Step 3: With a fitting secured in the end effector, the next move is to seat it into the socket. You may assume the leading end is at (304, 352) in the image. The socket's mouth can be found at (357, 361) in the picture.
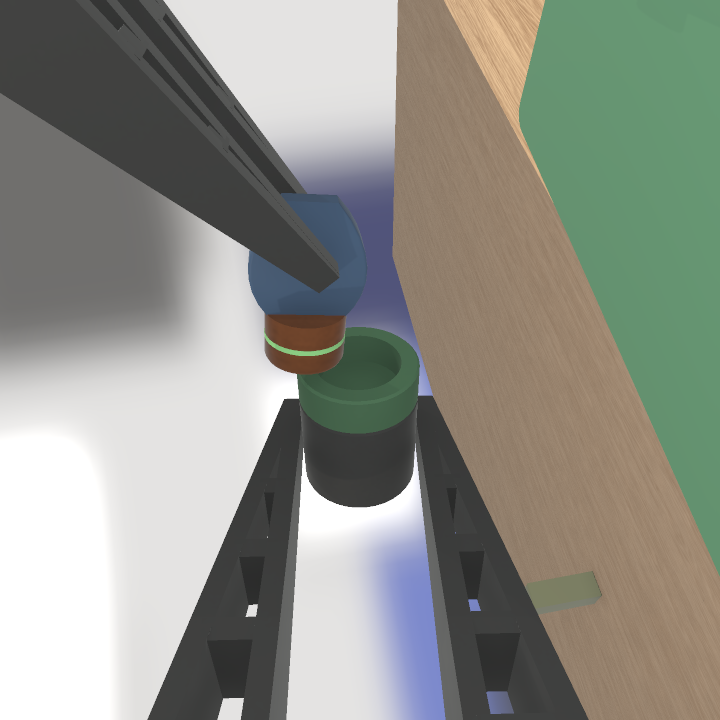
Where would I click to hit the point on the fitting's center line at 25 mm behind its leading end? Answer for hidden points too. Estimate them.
(309, 211)
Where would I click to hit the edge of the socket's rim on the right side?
(401, 359)
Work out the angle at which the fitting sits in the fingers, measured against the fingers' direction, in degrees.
45 deg
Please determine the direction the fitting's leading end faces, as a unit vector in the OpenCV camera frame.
[-0.08, 0.82, 0.56]
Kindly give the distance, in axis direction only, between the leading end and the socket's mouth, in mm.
3 mm
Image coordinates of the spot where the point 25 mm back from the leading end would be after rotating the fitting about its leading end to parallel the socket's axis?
(292, 215)
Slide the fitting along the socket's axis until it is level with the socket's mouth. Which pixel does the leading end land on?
(305, 367)
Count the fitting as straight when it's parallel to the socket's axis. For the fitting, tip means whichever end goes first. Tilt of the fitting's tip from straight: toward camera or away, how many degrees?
Toward, 4°
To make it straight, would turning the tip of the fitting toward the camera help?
No
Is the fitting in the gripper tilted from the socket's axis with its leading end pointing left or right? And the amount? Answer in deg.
Left, 6 deg
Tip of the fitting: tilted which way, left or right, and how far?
6° to the left
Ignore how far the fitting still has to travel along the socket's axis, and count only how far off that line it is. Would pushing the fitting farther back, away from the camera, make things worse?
No
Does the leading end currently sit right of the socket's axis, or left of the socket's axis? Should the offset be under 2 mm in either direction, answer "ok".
Left
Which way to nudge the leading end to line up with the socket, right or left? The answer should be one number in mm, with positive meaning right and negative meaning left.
9
